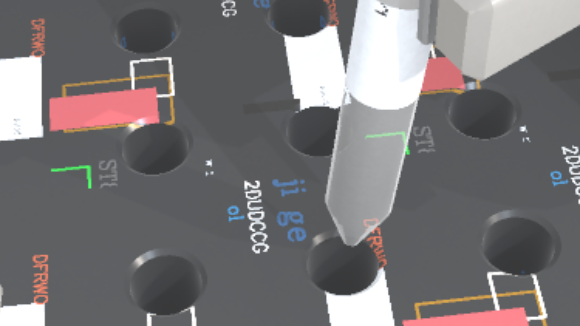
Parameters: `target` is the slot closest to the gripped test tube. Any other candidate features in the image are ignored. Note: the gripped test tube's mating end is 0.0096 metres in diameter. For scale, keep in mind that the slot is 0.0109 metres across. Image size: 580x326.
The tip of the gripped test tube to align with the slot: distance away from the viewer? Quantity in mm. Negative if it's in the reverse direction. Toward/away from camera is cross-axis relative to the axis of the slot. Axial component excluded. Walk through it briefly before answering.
Lower end at (350, 239), slot at (342, 262)
Gap along the axis ≈ 4.7 mm
Pushed straight in, it lands at (350, 258)
Its miss has a component of 4.3 px away from the viewer
Scale that way ≈ 5.44 px/mm
Offset = 4.3 / 5.44 = 0.8 mm
Answer: -0.8

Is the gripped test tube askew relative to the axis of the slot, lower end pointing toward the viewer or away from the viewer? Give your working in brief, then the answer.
Lower end at (350, 239)
30 mm back along its center line: (382, 87)
If it were straight, that would be at (357, 99)
The difference has a component of 13.9 px away from the viewer
At about 5.92 px/mm, that's 13.9 / 5.92 = 2.3 mm
Its upper end leans asin(2.3 / 30) = 4° that way, so its lower end points toward the viewer
Answer: toward

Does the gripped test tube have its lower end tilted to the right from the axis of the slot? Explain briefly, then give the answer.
Lower end at (350, 239)
30 mm back along its center line: (382, 87)
If it were straight, that would be at (357, 99)
The difference has a component of 24.7 px to the right
At about 7.94 px/mm, that's 24.7 / 7.94 = 3.1 mm
Its upper end leans asin(3.1 / 30) = 6° that way, so its lower end points to the left
Answer: no
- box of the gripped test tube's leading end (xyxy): [342, 233, 358, 246]
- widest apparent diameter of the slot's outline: 72 px
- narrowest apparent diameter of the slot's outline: 59 px
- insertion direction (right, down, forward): [0.04, 0.52, 0.85]
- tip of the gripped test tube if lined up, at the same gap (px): (343, 244)
